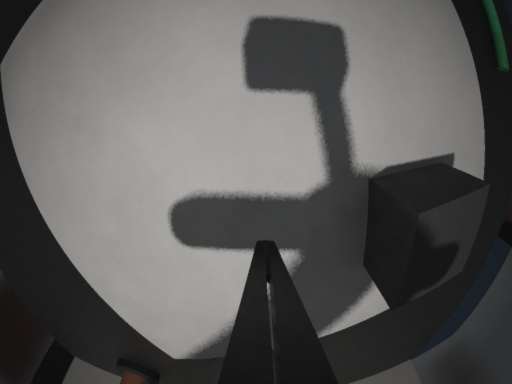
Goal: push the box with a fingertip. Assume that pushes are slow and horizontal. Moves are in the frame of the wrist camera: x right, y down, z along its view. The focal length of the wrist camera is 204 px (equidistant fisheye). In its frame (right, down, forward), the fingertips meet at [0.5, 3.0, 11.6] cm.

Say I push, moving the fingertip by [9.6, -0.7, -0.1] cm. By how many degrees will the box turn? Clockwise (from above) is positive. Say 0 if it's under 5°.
0
